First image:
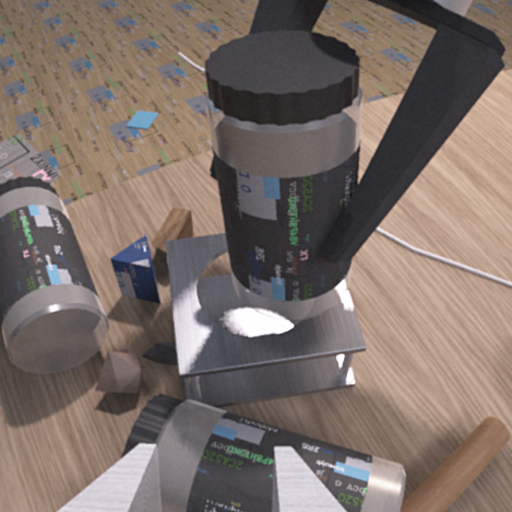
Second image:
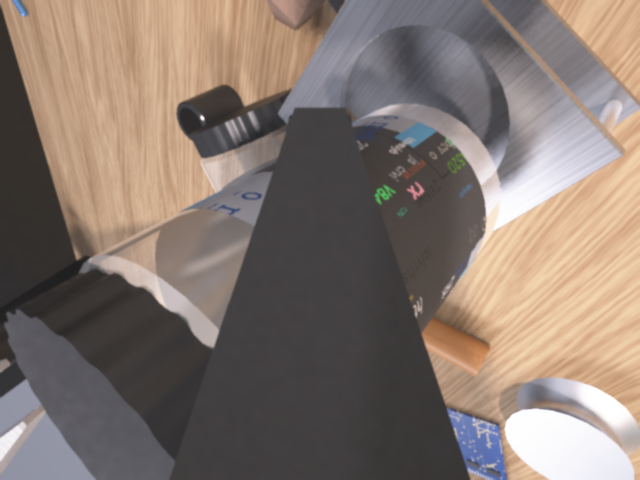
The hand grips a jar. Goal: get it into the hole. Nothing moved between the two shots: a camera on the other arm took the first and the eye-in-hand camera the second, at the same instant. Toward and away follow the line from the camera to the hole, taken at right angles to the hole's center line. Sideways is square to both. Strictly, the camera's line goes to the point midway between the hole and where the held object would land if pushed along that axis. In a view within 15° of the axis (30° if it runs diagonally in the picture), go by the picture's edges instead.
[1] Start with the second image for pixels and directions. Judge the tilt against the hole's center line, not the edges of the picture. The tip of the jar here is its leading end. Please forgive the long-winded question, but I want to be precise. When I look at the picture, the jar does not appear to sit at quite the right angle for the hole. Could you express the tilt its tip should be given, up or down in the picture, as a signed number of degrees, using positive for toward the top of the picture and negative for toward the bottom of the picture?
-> +3.3°
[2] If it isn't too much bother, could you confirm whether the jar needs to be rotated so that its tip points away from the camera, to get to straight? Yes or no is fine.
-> No
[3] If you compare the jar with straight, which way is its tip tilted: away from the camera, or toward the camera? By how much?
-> Away from the camera, 4.5 degrees
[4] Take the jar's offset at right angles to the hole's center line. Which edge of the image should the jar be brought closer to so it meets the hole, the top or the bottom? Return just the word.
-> top
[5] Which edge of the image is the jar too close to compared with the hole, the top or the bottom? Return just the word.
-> bottom
